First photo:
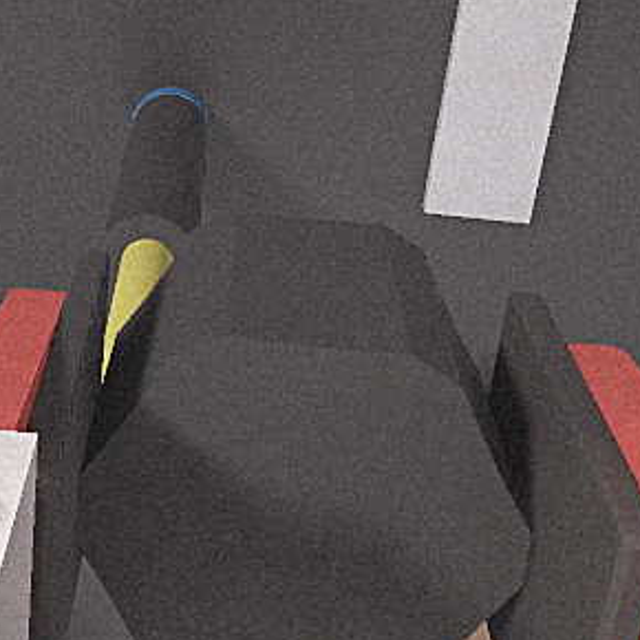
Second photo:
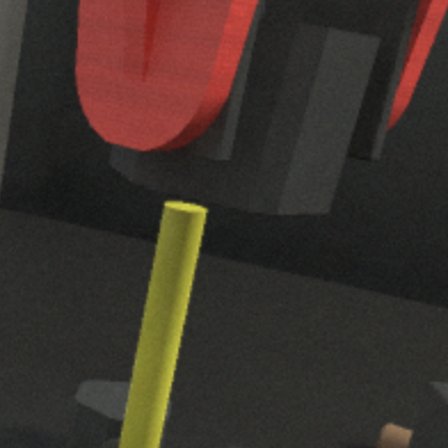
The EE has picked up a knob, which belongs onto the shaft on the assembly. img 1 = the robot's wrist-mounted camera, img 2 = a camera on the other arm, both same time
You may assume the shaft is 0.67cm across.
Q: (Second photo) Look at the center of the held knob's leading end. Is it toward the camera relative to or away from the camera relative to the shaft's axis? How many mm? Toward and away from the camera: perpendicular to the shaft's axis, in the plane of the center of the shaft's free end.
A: 21.5 mm toward
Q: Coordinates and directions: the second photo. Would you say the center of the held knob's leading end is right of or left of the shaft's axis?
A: Right
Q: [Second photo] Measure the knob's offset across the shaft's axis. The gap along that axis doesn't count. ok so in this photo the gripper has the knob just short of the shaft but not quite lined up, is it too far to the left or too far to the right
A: too far to the right
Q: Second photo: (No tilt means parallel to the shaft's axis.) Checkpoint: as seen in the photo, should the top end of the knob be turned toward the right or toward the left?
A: left
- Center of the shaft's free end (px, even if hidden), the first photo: (113, 466)
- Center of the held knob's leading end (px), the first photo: (292, 371)
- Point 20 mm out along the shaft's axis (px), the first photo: (88, 613)
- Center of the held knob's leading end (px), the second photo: (214, 188)
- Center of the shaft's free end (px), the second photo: (185, 206)
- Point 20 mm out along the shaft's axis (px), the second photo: (210, 83)
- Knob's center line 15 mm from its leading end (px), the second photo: (243, 79)
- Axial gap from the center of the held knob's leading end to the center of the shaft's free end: 7.2 mm
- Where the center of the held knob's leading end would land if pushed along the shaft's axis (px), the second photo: (204, 238)
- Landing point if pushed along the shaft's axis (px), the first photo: (289, 330)
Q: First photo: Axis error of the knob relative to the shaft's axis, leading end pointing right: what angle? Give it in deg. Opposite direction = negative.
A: 2
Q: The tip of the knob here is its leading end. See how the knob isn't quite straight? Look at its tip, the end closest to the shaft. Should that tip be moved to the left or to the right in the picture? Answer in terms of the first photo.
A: Left
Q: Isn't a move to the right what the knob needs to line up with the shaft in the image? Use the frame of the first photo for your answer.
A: No
